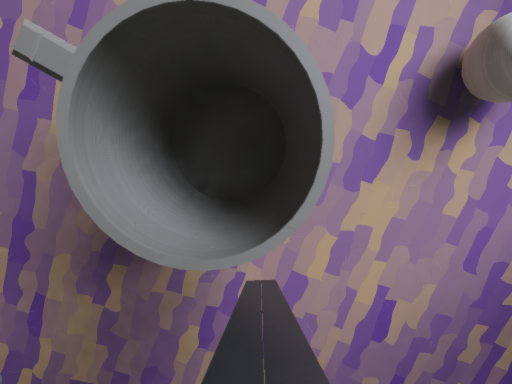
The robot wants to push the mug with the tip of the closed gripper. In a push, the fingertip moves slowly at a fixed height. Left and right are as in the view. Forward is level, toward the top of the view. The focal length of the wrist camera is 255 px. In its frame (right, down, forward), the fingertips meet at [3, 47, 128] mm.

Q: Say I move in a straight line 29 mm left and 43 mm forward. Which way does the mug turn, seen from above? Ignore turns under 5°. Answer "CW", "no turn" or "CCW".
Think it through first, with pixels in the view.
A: The push goes from [261, 285] to [200, 201].
In the view, it goes mostly up.
The center of mass is at [210, 137].
The push's line passes left of the center of mass.
Pushing up, left of the center of mass, turns it clockwise.
Answer: CW
